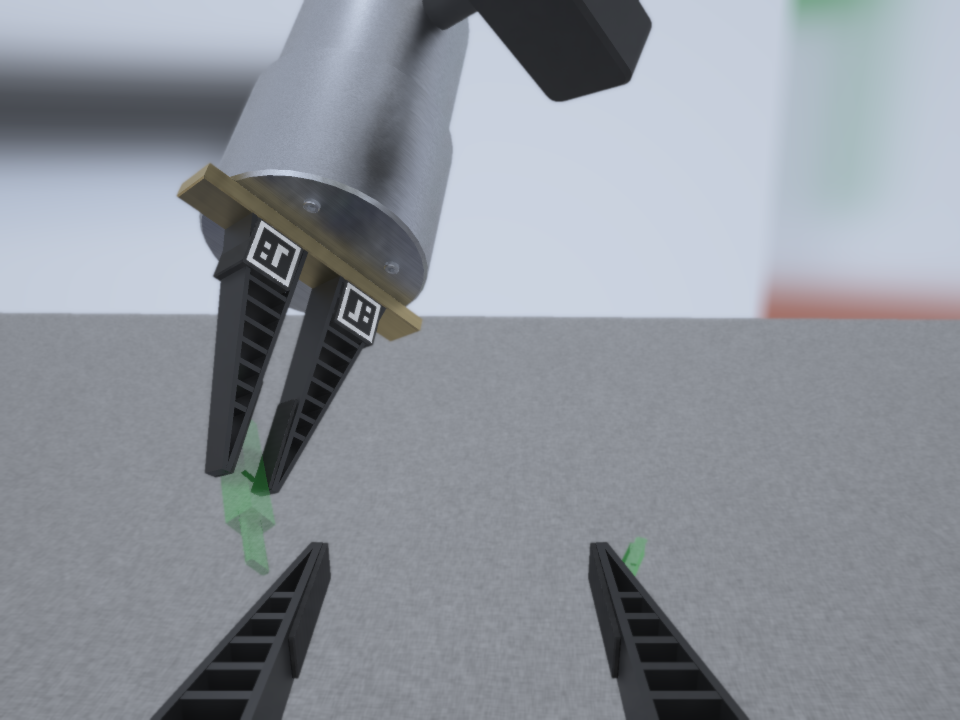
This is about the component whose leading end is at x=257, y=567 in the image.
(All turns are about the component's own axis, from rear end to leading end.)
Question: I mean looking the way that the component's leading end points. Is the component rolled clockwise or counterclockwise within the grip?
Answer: counterclockwise
